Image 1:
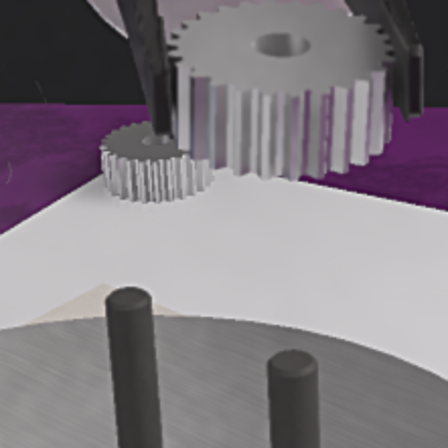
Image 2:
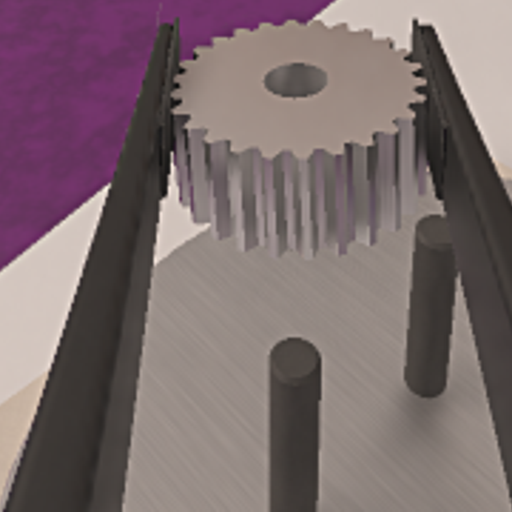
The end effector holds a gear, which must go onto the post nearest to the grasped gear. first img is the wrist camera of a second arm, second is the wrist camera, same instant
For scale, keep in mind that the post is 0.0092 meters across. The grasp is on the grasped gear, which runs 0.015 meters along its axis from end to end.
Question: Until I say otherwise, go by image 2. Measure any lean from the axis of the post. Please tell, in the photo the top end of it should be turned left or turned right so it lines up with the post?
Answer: right
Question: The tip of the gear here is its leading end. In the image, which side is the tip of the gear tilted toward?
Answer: Right
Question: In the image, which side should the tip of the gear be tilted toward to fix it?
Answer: Left
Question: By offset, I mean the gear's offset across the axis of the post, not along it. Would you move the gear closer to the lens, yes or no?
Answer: No
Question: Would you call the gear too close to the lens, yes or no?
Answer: Yes
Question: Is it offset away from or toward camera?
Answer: Toward
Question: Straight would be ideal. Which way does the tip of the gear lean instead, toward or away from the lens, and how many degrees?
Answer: Toward the lens, 5.9°
